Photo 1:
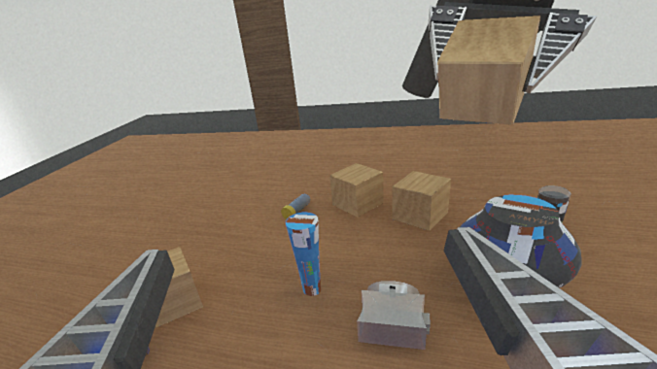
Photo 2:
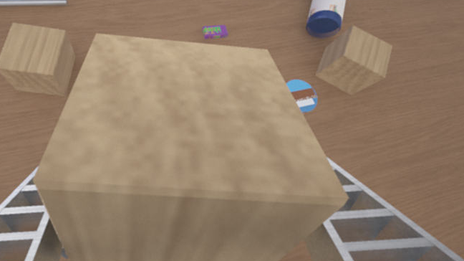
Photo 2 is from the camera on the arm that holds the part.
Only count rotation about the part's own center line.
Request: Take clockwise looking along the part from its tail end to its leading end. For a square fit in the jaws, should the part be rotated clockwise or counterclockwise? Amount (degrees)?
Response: Counterclockwise, 9.6°
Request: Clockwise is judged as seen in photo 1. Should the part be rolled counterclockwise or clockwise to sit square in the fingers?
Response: Clockwise
